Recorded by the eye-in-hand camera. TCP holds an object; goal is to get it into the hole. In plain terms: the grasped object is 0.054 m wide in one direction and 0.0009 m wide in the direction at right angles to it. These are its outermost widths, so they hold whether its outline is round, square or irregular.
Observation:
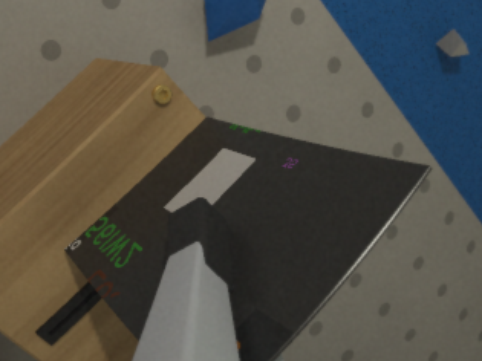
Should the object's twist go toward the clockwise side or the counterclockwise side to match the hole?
counterclockwise
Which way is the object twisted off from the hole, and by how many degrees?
Clockwise, 2°
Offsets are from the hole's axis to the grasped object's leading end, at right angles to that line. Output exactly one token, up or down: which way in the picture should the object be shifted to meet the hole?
down
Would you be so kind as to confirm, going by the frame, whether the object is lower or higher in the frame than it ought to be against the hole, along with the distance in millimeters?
Higher, 25 mm
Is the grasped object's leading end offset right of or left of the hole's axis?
right
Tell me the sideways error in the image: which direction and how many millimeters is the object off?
Right, 5 mm
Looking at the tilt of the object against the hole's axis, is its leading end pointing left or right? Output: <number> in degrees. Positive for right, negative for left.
2
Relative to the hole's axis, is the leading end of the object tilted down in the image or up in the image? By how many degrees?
0°
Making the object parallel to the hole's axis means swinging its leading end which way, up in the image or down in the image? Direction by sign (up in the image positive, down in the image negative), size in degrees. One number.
0
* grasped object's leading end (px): (138, 184)
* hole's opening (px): (118, 268)
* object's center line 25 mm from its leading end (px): (175, 207)
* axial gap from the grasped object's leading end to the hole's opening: 1 mm
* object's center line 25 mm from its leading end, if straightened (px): (178, 206)
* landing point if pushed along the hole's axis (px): (136, 183)
